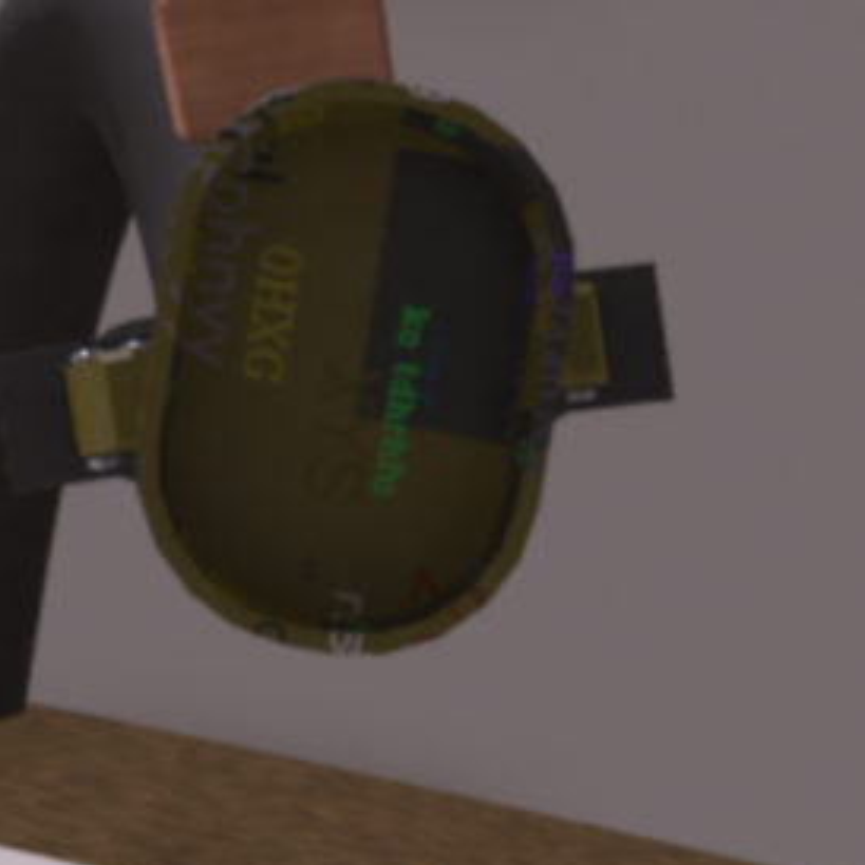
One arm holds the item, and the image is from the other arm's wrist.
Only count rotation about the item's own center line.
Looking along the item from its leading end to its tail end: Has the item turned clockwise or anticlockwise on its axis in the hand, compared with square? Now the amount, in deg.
18 deg clockwise
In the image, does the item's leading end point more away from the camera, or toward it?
Toward
